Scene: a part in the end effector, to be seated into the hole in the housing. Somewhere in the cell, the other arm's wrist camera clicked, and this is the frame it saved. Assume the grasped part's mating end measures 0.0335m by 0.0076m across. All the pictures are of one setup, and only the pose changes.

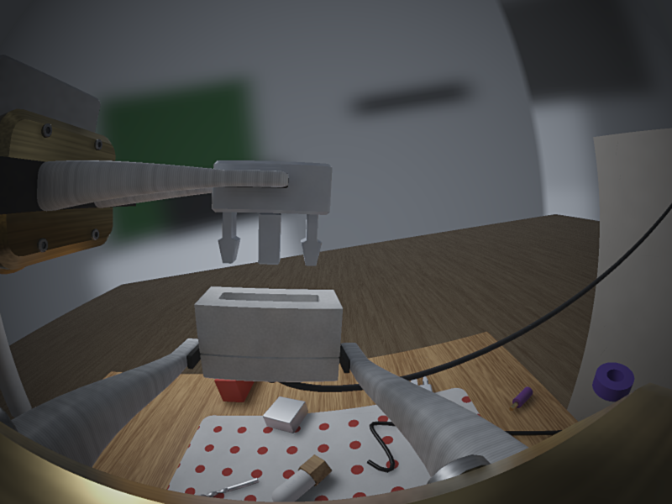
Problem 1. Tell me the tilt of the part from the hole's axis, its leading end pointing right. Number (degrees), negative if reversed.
0
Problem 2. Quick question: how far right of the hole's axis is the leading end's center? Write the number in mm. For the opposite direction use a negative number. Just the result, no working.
0.0
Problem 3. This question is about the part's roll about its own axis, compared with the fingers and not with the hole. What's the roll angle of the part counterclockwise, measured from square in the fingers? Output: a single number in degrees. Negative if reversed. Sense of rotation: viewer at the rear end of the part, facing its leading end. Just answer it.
0
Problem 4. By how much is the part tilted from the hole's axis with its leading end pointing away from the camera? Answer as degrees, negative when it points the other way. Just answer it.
0
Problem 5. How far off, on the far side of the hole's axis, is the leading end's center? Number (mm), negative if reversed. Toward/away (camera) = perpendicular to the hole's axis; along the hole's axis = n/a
0.0
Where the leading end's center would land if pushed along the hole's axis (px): (269, 297)

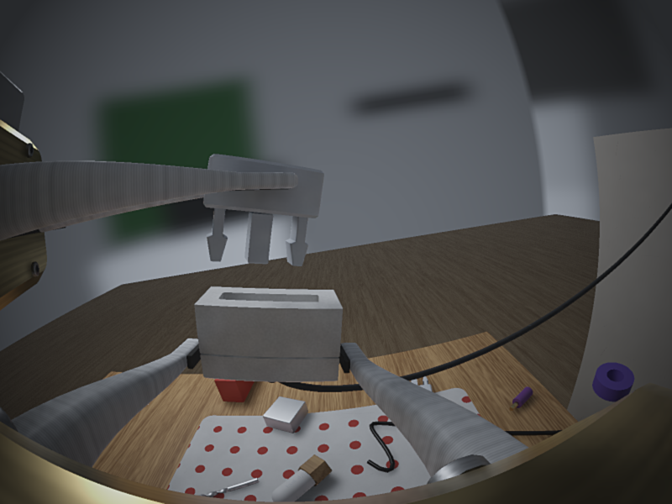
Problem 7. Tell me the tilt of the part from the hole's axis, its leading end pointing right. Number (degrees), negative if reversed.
-5
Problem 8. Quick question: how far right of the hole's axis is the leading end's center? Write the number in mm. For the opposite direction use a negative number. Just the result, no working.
-4.5
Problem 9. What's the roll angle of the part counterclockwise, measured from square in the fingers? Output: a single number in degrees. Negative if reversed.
-11
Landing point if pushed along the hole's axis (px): (256, 296)

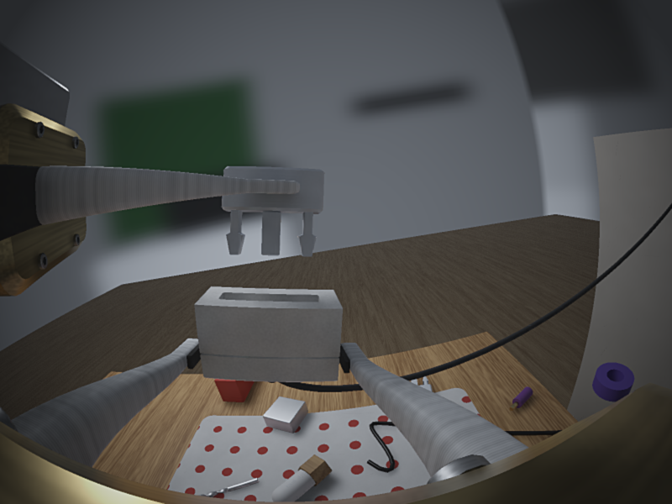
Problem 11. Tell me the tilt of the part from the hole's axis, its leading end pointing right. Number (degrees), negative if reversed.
0
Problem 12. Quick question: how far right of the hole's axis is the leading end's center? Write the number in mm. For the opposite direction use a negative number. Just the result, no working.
0.4
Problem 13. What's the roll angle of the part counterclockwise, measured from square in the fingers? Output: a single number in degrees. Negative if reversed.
-19
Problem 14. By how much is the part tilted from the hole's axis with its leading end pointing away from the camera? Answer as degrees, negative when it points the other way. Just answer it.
-6
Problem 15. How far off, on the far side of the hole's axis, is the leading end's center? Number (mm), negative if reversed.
13.3
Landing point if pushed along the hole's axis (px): (270, 286)

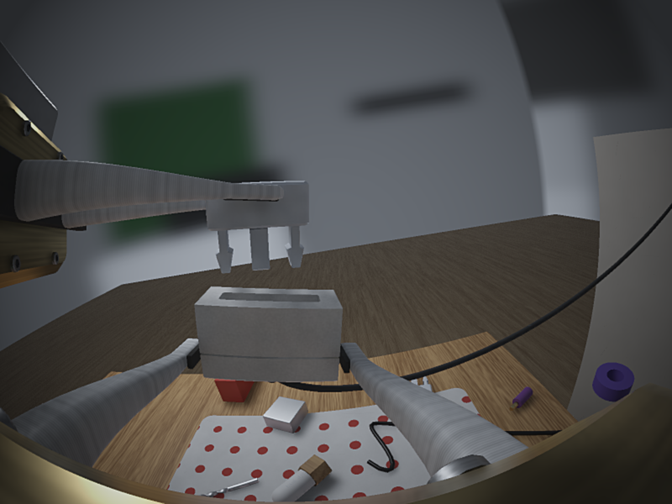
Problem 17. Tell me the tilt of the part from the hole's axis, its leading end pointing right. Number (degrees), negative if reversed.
4
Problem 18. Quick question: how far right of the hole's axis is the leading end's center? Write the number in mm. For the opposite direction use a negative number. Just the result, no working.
-3.1
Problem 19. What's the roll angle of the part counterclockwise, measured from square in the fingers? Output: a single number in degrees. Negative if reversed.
-16
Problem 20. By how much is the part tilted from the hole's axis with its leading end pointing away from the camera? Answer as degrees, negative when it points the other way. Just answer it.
7
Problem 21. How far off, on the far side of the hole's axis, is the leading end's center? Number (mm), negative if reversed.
16.5
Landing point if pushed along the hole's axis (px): (260, 284)
